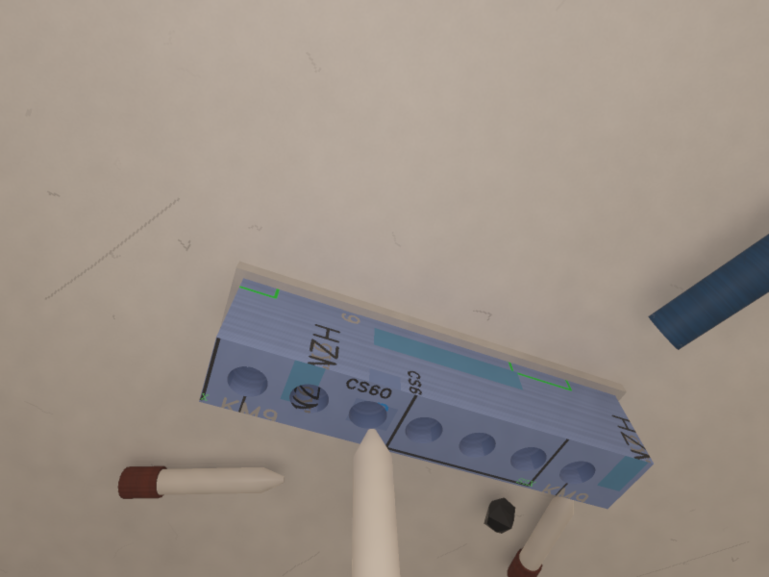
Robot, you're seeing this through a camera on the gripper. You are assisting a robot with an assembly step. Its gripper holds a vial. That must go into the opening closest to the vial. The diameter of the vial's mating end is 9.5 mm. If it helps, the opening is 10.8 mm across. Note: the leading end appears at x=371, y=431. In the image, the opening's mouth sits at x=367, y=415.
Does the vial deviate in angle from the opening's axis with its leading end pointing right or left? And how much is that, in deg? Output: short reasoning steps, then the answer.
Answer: Leading end at x=371, y=431
30 mm back along its center line: x=375, y=544
If it were straight, that would be at x=369, y=543
The difference has a component of 5.3 px right
At about 4.8 px/mm, that's 5.3 / 4.8 = 1.1 mm
Its back end leans asin(1.1 / 30) = 2° that way, so its leading end points left
Final answer: 2° left
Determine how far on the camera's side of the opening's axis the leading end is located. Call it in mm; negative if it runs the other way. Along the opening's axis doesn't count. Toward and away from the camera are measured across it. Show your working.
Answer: Leading end at x=371, y=431, opening at x=367, y=415
Gap along the axis ≈ 9.2 mm
Pushed straight in, it lands at x=372, y=405
Its miss has a component of 9.3 px towards the camera
Scale that way ≈ 2.59 px/mm
Offset = 9.3 / 2.59 = 3.6 mm
Final answer: 3.6
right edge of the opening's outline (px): x=387, y=415
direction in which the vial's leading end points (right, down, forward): [-0.04, -0.53, 0.85]
